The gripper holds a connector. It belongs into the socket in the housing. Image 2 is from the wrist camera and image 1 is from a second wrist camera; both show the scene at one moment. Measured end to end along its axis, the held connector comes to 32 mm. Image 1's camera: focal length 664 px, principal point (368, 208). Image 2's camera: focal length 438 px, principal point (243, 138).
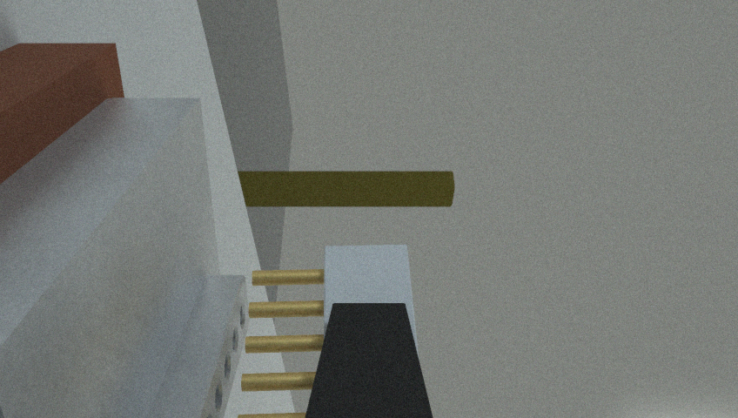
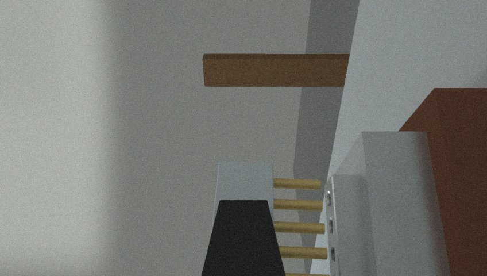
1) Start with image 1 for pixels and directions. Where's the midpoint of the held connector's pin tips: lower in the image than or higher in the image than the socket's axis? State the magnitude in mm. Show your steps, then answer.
Leading end at (246, 344), socket at (227, 366)
Gap along the axis ≈ 2.1 mm
Pushed straight in, it lands at (235, 344)
Its miss has a component of 21.8 px up in the image
Scale that way ≈ 5.48 px/mm
Offset = 21.8 / 5.48 = 4.0 mm
So: Higher, 4.0 mm
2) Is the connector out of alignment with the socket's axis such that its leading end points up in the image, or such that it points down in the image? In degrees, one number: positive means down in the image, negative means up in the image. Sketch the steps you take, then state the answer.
Leading end at (246, 344)
30 mm back along its center line: (401, 340)
If it were straight, that would be at (402, 344)
The difference has a component of 4.3 px up in the image
At about 5.28 px/mm, that's 4.3 / 5.28 = 0.8 mm
Its rear end leans asin(0.8 / 30) = 2° that way, so its leading end points down in the image
So: 2
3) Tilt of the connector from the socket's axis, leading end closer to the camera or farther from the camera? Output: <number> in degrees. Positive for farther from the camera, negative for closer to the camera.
-2
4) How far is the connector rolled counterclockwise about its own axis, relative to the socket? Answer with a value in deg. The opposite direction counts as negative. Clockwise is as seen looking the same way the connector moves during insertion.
21
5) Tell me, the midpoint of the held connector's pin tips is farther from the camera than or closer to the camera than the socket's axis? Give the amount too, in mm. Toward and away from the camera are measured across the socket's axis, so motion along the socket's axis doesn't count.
Farther, 6.1 mm
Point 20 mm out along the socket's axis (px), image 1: (337, 366)
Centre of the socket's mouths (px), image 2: (332, 254)
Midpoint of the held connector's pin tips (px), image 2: (324, 228)
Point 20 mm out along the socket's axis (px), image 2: (263, 254)
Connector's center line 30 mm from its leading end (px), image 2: (221, 224)
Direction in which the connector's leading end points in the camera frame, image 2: [1.00, 0.04, -0.02]
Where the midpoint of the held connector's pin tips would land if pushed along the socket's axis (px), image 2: (331, 228)
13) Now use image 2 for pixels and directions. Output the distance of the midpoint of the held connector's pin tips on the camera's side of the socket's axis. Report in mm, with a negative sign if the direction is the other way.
-0.5
